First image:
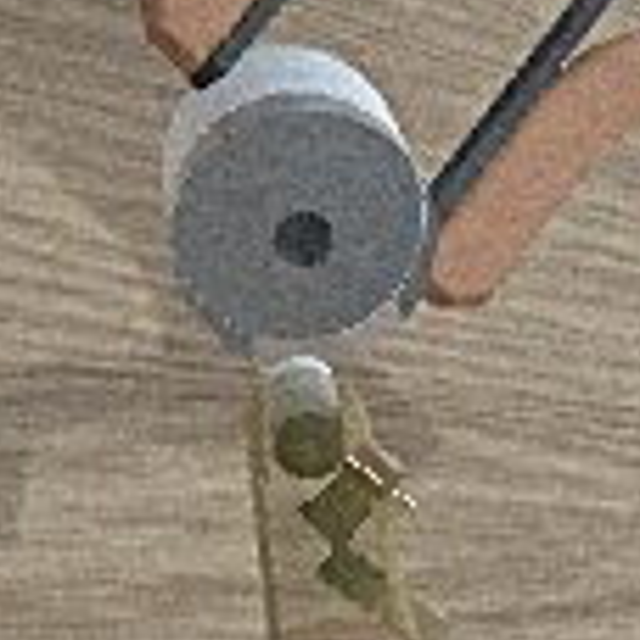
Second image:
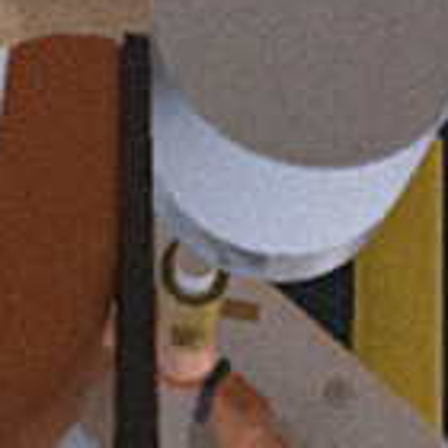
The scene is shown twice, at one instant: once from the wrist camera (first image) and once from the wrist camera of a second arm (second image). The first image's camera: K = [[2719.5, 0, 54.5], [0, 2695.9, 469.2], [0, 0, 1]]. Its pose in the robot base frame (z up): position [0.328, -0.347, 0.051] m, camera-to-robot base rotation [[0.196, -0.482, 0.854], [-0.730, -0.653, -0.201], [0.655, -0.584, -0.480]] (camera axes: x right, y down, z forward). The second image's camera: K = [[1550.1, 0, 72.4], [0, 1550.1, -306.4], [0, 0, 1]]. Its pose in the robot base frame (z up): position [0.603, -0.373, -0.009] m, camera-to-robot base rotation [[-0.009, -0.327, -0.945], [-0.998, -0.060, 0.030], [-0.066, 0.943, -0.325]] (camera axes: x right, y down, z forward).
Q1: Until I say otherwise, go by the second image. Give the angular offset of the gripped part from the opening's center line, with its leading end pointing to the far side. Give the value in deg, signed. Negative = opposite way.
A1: -4
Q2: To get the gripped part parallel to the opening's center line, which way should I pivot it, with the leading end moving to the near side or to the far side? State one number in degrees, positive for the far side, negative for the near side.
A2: 4
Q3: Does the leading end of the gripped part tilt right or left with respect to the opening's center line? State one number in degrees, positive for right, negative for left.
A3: -1
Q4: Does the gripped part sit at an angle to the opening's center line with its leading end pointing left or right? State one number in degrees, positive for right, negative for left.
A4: -1
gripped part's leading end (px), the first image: [299, 387]
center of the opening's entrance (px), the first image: [303, 241]
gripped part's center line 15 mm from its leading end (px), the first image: [317, 496]
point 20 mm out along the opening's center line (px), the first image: [326, 322]
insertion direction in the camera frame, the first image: [0.02, -0.32, 0.95]
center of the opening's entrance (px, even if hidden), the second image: [267, 146]
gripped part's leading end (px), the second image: [196, 257]
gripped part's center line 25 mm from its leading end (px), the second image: [190, 307]
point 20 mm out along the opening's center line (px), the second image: [240, 225]
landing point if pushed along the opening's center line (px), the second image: [230, 124]
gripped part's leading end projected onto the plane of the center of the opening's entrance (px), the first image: [262, 229]
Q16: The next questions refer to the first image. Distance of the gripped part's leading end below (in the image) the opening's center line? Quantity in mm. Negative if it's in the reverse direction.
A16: -0.8
